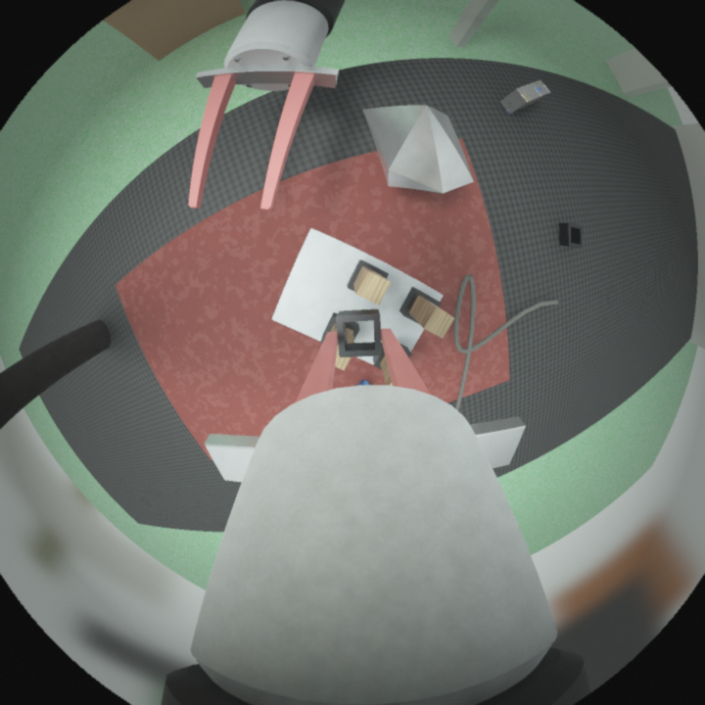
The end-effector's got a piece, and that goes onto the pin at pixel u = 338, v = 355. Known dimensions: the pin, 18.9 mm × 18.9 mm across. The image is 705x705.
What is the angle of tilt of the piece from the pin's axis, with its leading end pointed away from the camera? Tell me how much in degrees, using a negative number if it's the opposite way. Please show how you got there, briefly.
Leading end at (359, 329)
10 mm back along its center line: (359, 333)
If it were straight, that would be at (360, 333)
The difference has a component of 0.5 px towards the camera
At about 1.39 px/mm, that's 0.5 / 1.39 = 0.4 mm
Its back end leans asin(0.4 / 10) = 2° that way, so its leading end points away from the camera
=> 2

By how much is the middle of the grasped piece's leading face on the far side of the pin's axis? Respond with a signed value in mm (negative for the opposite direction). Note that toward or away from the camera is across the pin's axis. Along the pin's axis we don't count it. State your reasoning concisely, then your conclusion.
Leading end at (359, 329), pin at (338, 355)
Gap along the axis ≈ 5.8 mm
Pushed straight on, it lands at (359, 327)
Its miss has a component of 28.5 px towards the camera
Scale that way ≈ 1.25 px/mm
Offset = 28.5 / 1.25 = 22.8 mm
=> -22.8

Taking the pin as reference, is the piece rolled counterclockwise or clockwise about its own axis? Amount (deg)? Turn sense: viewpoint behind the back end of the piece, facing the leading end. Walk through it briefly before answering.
Across its leading end, its midline runs from (340, 330) to (379, 328)
Matched to the pin, that would run from (341, 320) to (377, 338)
So it's rolled about 30° counterclockwise
=> Counterclockwise, 30 degrees

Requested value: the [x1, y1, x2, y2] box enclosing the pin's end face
[322, 340, 354, 370]

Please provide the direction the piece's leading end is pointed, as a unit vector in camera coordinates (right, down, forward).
[0.05, -0.34, 0.94]

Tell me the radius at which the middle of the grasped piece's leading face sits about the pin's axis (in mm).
28.1 mm
